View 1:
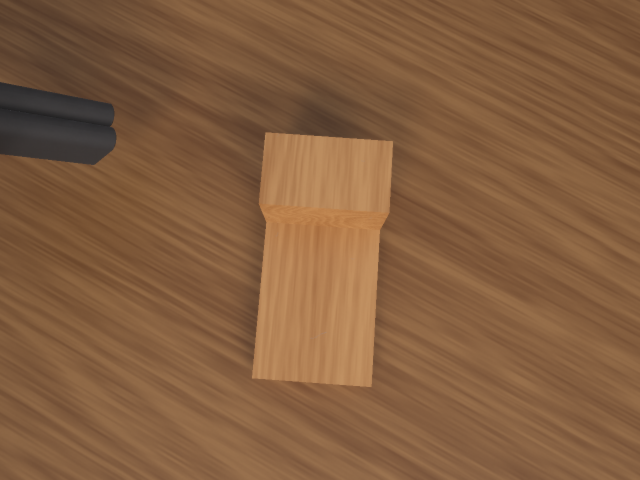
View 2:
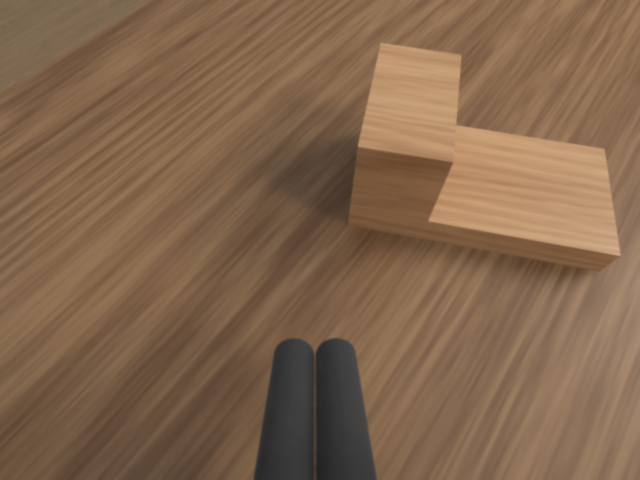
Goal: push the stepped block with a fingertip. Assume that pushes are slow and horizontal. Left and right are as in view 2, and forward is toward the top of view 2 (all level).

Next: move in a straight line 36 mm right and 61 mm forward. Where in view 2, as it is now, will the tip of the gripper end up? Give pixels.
(438, 170)

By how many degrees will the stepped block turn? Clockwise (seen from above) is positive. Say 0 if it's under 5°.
0
